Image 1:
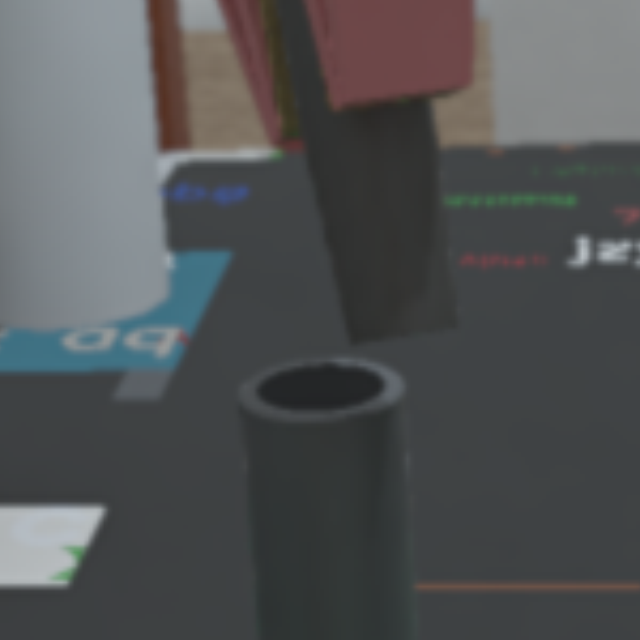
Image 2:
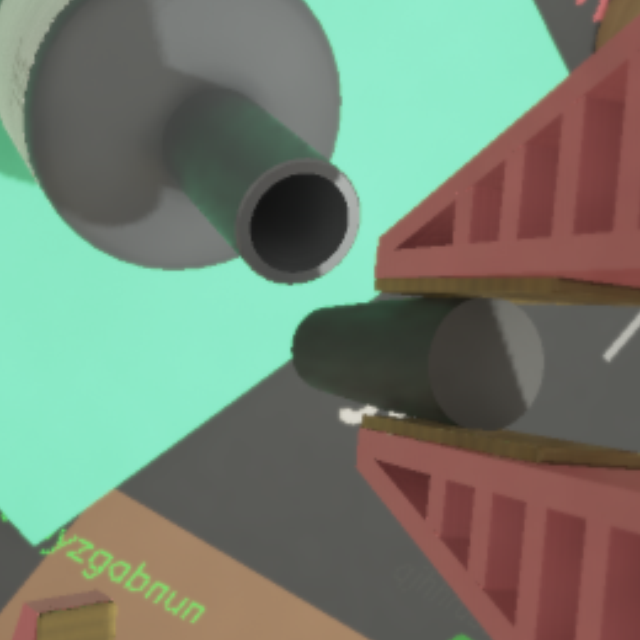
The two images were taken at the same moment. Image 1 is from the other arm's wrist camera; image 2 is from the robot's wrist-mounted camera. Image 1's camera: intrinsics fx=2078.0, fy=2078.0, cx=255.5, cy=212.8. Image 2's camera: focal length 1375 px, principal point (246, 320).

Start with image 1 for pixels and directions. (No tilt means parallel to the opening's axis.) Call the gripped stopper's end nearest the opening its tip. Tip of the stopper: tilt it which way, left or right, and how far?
6.3° to the left
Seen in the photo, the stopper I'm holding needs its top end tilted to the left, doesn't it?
No
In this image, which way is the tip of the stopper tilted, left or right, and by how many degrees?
Right, 6.3 degrees
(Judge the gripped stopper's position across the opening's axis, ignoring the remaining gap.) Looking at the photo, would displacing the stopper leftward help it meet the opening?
Yes
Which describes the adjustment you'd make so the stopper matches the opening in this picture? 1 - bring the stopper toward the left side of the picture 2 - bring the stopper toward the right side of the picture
1
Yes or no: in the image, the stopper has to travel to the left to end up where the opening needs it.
Yes
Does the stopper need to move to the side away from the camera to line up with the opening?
Yes
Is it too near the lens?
Yes
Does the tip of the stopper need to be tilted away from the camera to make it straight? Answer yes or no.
yes
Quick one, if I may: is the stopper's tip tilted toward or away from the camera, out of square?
Toward
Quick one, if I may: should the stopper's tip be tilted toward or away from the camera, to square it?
Away
